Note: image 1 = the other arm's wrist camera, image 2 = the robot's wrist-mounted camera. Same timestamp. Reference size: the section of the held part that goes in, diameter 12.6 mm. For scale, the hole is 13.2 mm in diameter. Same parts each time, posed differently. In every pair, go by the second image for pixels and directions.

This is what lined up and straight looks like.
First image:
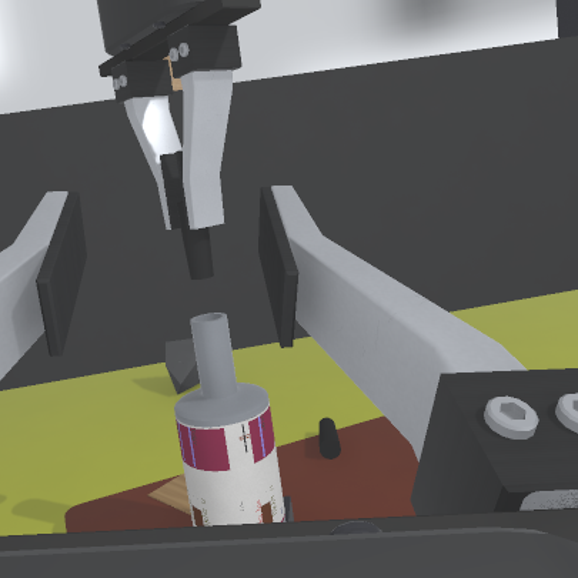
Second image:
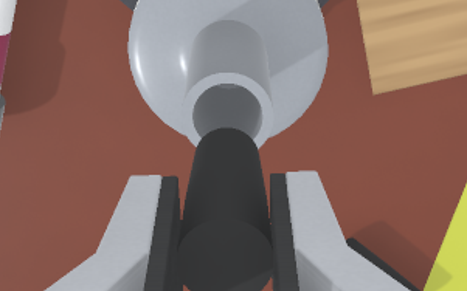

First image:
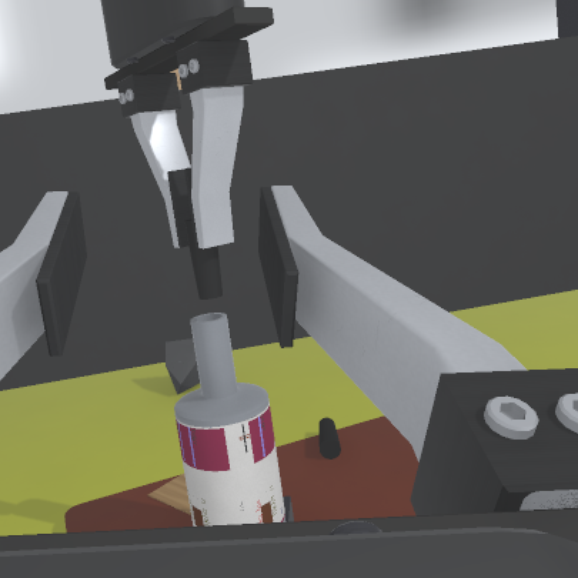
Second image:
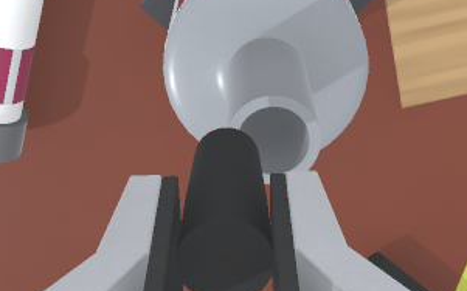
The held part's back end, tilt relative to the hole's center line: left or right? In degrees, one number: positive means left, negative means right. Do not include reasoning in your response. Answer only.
0
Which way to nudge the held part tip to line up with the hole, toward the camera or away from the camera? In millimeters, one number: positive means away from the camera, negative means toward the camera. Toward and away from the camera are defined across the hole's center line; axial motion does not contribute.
2
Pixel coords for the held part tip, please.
(227, 157)
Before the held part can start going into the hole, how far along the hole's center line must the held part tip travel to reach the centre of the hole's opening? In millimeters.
11 mm

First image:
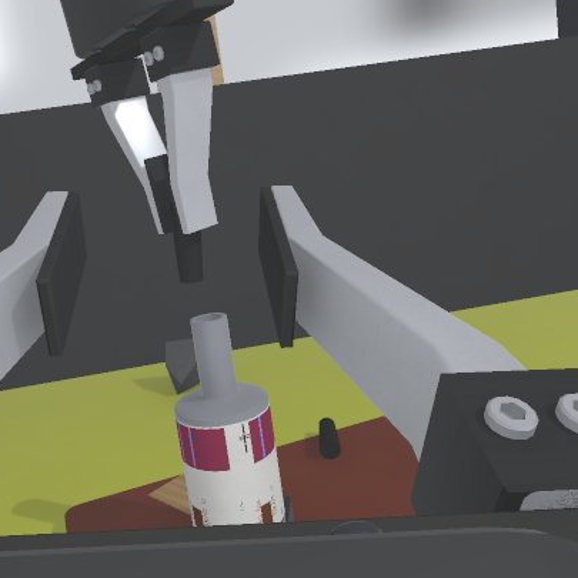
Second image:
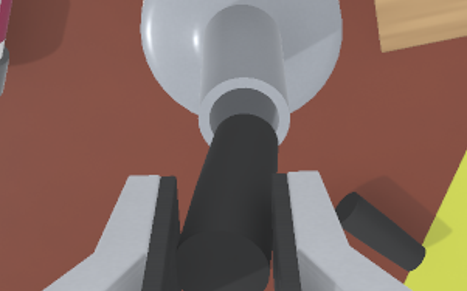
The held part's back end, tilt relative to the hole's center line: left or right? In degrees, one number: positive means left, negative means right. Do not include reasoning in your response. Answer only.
6
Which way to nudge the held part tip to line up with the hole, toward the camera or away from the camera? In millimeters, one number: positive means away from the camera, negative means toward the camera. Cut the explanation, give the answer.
6
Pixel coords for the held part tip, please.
(245, 143)
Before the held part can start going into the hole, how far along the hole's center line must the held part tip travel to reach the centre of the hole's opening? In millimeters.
20 mm

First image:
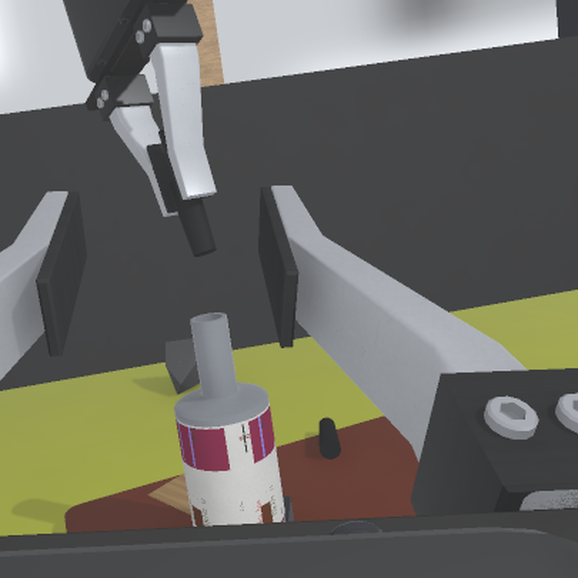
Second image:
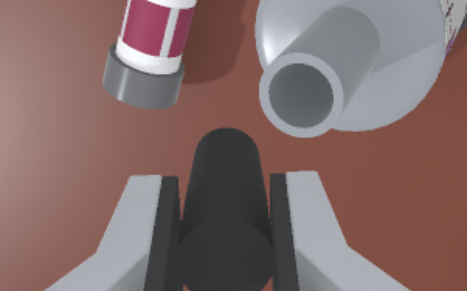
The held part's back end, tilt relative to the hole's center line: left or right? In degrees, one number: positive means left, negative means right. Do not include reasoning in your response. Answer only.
-19
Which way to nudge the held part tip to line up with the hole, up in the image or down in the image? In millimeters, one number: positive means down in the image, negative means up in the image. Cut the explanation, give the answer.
-1
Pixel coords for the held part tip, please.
(227, 157)
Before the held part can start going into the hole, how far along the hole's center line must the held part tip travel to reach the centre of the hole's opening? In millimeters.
31 mm

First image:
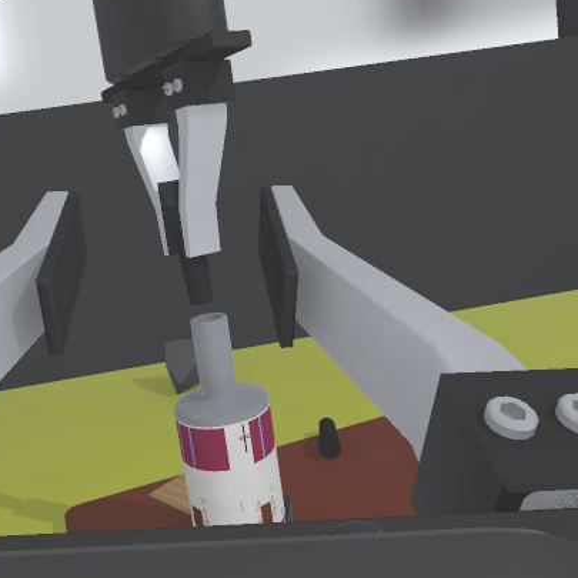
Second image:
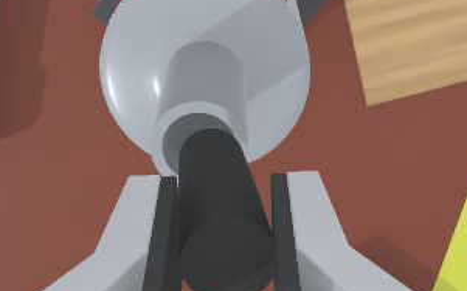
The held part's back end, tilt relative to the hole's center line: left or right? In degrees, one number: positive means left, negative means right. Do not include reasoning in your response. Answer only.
-5
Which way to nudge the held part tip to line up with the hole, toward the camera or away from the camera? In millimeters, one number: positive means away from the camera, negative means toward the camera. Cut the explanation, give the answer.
1
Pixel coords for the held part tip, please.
(211, 158)
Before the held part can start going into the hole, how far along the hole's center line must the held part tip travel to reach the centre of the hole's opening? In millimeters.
7 mm

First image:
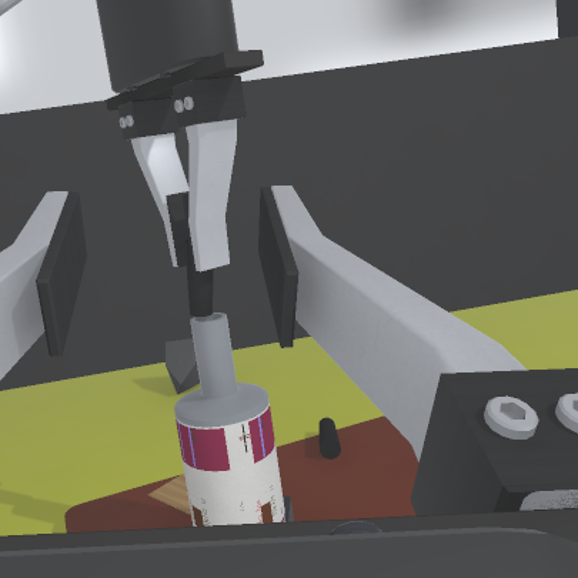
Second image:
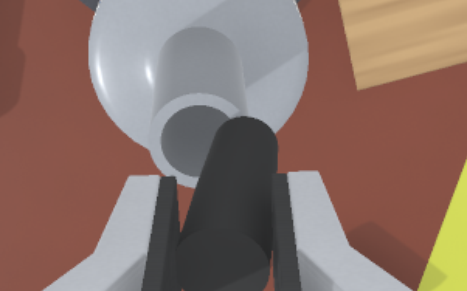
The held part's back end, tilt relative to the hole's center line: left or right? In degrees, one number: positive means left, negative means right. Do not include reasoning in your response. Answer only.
8
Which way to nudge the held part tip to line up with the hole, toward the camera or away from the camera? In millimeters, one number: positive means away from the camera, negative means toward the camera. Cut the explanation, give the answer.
-1
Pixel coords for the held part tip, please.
(245, 146)
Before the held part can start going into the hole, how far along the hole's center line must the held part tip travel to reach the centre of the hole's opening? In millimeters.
1 mm
